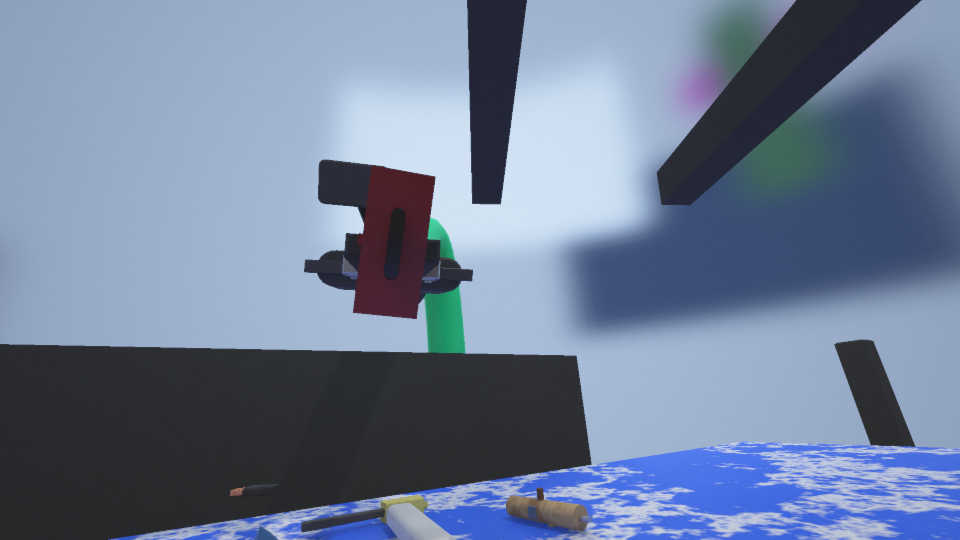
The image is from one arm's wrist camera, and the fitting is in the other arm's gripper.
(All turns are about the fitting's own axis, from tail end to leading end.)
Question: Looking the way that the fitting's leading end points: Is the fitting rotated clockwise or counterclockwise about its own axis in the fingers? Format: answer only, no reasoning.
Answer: counterclockwise
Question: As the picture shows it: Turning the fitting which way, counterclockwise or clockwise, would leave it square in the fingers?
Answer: counterclockwise
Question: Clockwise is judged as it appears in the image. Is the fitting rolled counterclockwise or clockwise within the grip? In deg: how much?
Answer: clockwise, 4 degrees
